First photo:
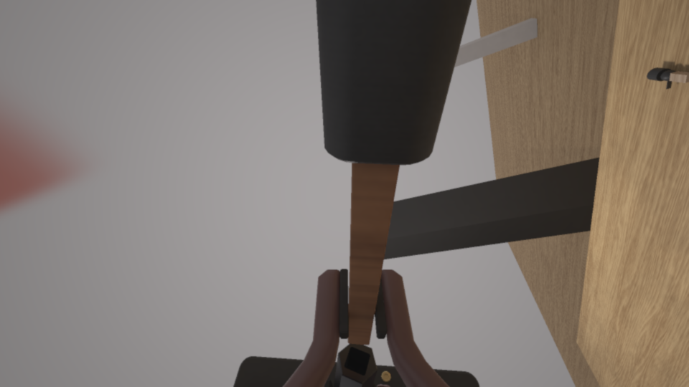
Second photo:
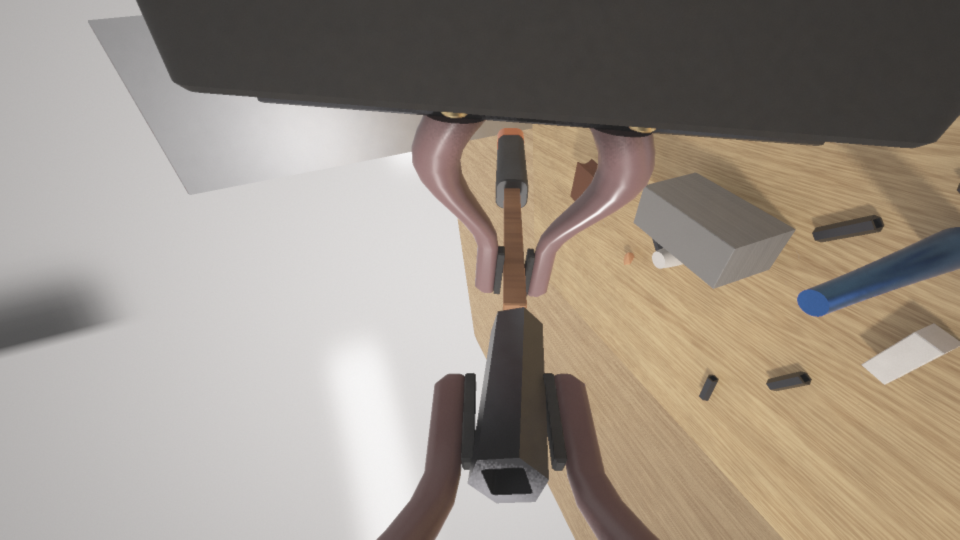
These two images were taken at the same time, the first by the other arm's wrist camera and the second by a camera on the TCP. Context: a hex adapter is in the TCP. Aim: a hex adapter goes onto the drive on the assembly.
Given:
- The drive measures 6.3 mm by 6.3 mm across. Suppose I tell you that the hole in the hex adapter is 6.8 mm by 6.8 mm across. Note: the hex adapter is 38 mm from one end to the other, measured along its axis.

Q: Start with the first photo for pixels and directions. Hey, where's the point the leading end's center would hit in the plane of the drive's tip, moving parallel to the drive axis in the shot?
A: (358, 350)
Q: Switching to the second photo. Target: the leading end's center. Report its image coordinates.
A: (516, 326)
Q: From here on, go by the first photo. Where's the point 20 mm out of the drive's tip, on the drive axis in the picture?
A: (356, 356)
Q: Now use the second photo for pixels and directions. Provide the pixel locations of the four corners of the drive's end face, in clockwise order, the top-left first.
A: (504, 305), (525, 305), (524, 320), (504, 319)
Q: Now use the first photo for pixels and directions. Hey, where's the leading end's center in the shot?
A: (357, 360)
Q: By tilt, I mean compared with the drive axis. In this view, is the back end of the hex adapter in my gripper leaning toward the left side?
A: Yes
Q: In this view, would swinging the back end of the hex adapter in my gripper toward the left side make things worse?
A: Yes
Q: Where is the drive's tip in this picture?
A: (358, 333)
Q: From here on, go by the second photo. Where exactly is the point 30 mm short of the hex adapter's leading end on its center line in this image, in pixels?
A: (509, 435)
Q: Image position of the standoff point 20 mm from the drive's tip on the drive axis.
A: (516, 376)
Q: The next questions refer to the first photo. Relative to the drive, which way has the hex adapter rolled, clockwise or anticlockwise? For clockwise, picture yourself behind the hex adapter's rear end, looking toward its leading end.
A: Anticlockwise
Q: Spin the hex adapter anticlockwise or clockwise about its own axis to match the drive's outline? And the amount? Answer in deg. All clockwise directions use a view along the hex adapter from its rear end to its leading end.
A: Clockwise, 16°
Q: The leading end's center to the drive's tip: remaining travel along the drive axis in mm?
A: 9.0 mm
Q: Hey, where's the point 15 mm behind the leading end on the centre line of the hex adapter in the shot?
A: (352, 383)
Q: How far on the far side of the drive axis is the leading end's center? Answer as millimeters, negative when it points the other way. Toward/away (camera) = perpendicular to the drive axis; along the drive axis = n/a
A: -4.6
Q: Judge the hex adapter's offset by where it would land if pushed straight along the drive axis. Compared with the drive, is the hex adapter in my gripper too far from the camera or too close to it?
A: It's too close to the camera.
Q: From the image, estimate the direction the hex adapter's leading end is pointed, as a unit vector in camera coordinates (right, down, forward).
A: [0.08, -0.86, -0.51]
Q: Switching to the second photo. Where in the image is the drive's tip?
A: (514, 312)
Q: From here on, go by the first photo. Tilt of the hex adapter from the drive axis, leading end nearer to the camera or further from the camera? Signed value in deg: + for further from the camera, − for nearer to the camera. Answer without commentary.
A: 11
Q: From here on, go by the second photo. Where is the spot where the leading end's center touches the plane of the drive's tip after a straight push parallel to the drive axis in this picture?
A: (515, 300)
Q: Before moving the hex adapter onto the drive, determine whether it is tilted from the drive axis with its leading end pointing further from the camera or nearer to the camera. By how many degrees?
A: Further, 11°
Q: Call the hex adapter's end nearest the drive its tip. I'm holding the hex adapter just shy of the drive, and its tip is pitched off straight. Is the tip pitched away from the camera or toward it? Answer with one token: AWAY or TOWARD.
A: AWAY
